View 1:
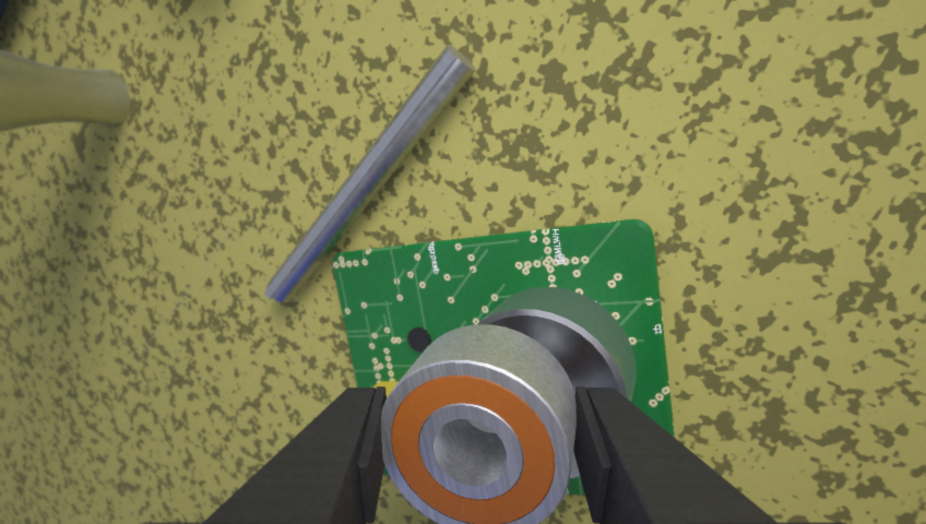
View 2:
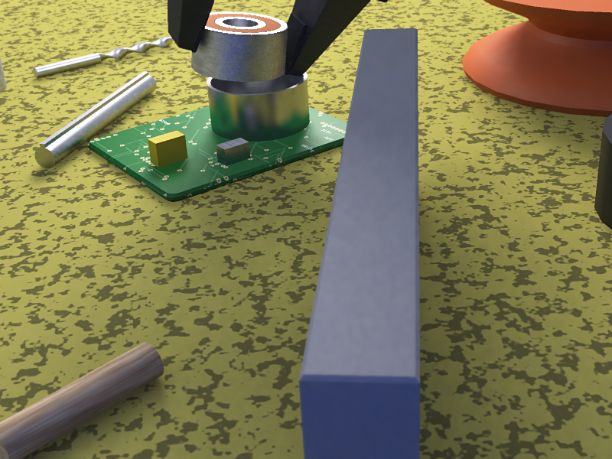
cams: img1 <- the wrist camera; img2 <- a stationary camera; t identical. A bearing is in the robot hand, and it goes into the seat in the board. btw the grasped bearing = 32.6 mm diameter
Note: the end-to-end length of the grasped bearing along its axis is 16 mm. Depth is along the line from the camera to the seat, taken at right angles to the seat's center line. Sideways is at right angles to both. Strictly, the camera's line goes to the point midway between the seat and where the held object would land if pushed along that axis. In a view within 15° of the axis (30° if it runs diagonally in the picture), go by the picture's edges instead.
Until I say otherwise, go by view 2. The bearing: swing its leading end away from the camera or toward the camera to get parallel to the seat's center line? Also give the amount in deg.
away, 1°
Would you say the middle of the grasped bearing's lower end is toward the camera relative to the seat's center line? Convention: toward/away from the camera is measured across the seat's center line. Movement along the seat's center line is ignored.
yes
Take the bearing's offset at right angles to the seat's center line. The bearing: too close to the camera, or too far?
Too close
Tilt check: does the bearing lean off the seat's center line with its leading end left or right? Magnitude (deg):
left, 8°
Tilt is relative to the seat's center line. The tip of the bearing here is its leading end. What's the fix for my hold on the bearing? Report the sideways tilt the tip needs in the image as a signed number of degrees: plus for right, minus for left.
8°
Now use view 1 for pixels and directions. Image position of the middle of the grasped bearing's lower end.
(490, 404)
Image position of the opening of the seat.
(532, 396)
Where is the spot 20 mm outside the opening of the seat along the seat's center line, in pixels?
(499, 451)
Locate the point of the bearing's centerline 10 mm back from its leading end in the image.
(477, 433)
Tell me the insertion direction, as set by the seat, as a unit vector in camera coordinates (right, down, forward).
[0.39, -0.21, 0.90]
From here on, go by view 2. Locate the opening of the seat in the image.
(257, 78)
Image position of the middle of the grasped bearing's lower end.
(238, 67)
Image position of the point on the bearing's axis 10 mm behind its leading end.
(239, 39)
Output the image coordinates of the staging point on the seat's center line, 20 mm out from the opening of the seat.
(252, 22)
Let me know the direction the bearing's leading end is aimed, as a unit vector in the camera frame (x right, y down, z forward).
[-0.08, 0.90, 0.43]
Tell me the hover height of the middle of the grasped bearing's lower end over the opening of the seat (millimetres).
5.3 mm
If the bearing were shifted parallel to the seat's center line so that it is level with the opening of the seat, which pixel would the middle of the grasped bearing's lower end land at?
(239, 82)
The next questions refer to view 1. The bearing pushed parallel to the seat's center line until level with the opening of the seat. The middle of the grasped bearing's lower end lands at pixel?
(499, 392)
